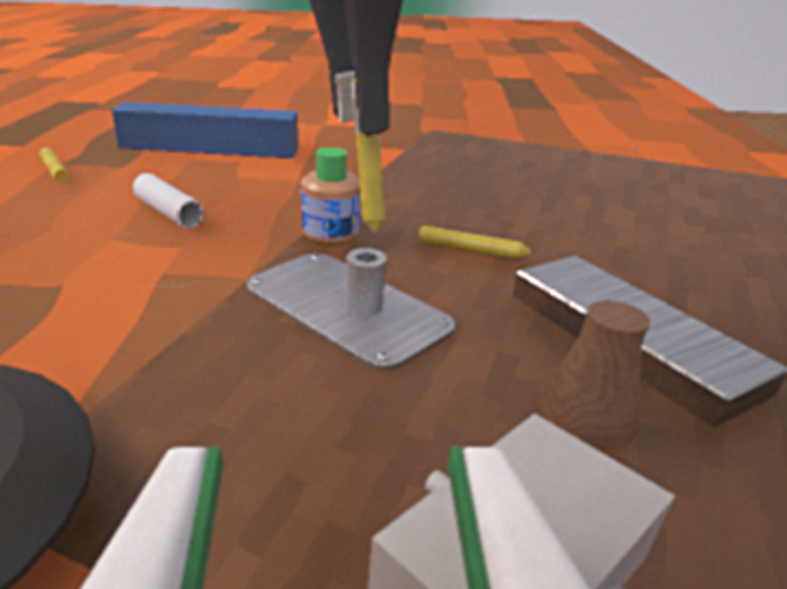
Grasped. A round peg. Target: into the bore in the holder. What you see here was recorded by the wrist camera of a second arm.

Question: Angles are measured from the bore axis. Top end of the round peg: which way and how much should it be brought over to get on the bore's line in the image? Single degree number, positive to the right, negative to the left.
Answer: 7°
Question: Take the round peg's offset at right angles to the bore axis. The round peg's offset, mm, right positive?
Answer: 2.5 mm
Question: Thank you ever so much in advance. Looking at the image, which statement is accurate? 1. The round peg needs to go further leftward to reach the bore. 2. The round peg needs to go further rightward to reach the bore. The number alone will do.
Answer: 1
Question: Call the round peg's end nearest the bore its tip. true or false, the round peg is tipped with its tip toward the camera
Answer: true
